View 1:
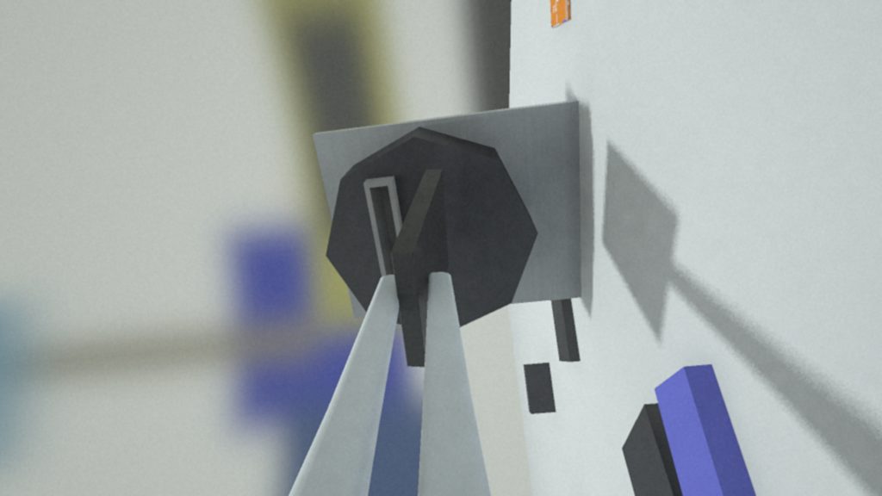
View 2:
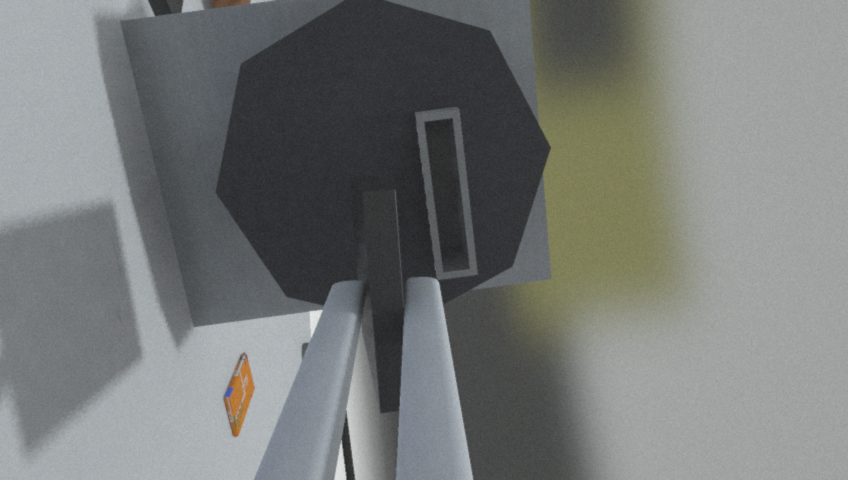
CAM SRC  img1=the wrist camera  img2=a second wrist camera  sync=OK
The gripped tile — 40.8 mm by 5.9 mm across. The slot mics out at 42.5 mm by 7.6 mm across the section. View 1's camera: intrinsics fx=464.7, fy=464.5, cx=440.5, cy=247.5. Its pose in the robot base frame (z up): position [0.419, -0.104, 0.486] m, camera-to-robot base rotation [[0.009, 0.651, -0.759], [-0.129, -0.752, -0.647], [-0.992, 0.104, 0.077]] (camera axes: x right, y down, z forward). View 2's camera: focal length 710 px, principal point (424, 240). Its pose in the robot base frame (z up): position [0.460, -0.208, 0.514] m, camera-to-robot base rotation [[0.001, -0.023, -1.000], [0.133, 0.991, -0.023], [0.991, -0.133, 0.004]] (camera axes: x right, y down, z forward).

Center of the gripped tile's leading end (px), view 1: (438, 219)
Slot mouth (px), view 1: (387, 235)
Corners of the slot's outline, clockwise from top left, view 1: (369, 187), (387, 185), (404, 279), (387, 281)
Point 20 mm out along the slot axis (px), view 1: (380, 254)
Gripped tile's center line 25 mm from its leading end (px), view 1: (427, 253)
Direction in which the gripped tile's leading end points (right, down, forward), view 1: [0.13, -0.52, 0.84]
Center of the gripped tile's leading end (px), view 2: (367, 255)
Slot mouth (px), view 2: (447, 197)
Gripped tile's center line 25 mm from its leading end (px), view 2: (374, 272)
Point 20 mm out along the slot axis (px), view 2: (453, 216)
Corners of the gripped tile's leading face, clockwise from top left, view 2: (349, 177), (372, 175), (384, 330), (362, 332)
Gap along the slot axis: 13.0 mm
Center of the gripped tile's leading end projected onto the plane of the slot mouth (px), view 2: (368, 240)
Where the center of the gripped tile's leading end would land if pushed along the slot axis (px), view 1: (439, 208)
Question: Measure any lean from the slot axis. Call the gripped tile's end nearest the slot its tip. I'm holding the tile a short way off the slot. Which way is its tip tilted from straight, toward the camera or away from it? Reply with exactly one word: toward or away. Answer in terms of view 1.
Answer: toward
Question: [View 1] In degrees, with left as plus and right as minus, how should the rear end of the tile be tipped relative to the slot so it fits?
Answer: -3°
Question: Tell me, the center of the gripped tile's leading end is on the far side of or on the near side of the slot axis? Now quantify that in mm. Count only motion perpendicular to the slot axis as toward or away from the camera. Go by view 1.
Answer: 17.1 mm to the near side
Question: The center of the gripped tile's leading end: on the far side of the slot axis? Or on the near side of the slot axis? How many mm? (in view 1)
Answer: 17.1 mm to the near side
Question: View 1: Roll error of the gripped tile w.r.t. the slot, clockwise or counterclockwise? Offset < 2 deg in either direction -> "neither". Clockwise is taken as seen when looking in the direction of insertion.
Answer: Clockwise
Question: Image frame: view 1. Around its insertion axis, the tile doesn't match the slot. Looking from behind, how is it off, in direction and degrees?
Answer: Clockwise by 4°
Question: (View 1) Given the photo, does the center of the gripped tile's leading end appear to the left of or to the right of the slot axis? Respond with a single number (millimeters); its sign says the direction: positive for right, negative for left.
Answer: 18.0
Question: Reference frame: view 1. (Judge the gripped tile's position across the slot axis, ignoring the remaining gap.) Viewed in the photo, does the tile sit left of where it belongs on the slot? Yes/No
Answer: No
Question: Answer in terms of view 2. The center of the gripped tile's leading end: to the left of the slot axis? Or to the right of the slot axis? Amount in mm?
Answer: 21.8 mm left
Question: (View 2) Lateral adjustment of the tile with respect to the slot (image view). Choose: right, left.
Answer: Right
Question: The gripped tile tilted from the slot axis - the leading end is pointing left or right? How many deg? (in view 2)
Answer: 6 deg left
